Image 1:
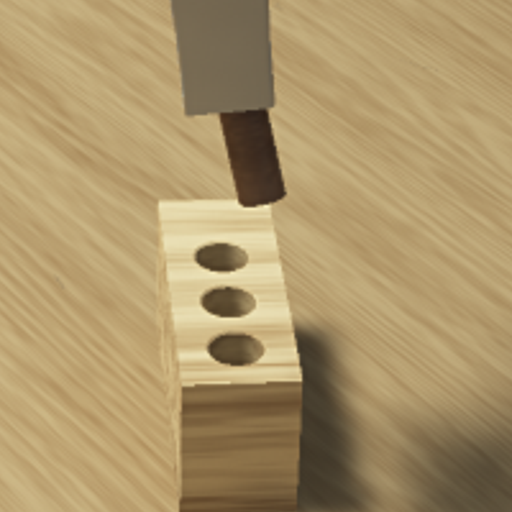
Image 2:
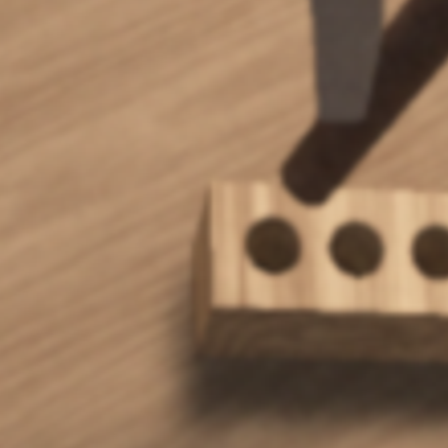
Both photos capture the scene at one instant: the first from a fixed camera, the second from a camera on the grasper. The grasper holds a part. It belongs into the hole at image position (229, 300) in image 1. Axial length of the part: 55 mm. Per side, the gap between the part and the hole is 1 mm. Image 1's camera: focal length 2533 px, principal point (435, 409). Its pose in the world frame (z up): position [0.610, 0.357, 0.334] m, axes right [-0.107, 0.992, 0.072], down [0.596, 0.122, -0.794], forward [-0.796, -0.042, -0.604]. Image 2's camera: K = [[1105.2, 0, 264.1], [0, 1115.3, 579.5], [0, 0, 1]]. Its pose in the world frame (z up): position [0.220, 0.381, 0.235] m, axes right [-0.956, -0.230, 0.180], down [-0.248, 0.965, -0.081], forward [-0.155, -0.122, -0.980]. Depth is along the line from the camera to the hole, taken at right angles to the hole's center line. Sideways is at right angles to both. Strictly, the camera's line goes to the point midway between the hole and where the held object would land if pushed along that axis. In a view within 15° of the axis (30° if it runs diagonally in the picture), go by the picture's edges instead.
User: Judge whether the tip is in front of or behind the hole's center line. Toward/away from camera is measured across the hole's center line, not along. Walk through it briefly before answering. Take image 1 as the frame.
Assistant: Image 1: tip at (262, 198), hole at (229, 300)
Image 2: tip at (305, 181), hole at (357, 249)
Let g be the gap along the axis, d the offset away from image 1's camera, and s the offset to the right in image 1
s ≈ 6.0 mm
In image 1 it looks 19.8 mm out along the axis: 0.82 g + 0.57 d = 19.8
In image 2 it looks -12.7 mm across the axis (right is positive): 0.87 d + 0.49 s = -12.7
Solving: g = 36.6 mm, d = -18.0 mm
Answer: In front
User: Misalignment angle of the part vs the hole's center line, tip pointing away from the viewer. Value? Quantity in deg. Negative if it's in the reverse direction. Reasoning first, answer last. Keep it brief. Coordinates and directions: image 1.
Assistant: If it were straight, the part would be seen about 57° from end-on
It's seen about 74° from end-on
Its top leans 74 - 57 = 17° away from the viewer, so its tip points toward the viewer
Answer: -17
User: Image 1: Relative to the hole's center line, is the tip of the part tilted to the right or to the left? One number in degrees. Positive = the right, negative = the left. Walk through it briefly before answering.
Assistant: Tip at (262, 198)
10 mm back along its center line: (251, 149)
If it were straight, that would be at (264, 154)
The difference has a component of 12.8 px to the left
At about 5.28 px/mm, that's 12.8 / 5.28 = 2.4 mm
Its top leans asin(2.4 / 10) = 14° that way, so its tip points to the right
Answer: 14
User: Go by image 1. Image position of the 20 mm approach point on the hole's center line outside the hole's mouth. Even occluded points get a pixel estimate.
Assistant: (231, 219)
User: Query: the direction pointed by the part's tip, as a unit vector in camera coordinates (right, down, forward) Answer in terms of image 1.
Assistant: [0.19, 0.91, 0.37]
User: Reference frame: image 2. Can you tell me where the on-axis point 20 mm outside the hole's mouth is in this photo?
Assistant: (386, 206)
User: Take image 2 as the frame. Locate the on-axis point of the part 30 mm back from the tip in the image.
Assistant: (412, 49)
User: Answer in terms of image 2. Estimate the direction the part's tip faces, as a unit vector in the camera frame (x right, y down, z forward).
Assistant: [-0.45, 0.29, 0.85]
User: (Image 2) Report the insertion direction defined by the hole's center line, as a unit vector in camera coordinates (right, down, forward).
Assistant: [-0.18, 0.08, 0.98]
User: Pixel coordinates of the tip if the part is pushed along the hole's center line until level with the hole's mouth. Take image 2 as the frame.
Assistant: (264, 265)
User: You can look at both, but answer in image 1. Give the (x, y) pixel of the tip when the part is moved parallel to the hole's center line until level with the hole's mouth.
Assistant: (256, 353)
